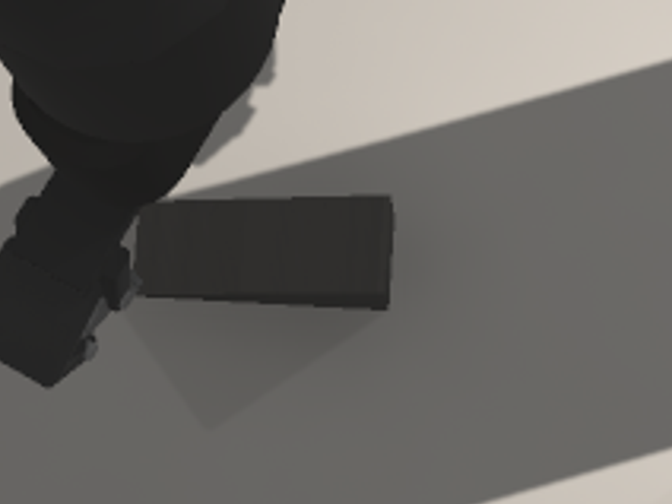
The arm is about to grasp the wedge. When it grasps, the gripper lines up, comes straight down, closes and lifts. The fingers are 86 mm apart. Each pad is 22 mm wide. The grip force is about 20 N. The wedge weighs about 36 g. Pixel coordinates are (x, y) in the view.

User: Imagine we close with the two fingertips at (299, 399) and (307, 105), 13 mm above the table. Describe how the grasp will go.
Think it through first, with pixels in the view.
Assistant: Way in: clear.
The fingers overlap it by 17 mm from their tips.
Width at the pads: 28 mm
Once gripped, the pads press on it head-on.
Weight: about 36 g
Center of mass: (297, 252), 2 mm horizontally from the middle of where it's gripped
The pads can hold that.
Answer: It's held firmly, and lifts cleanly.
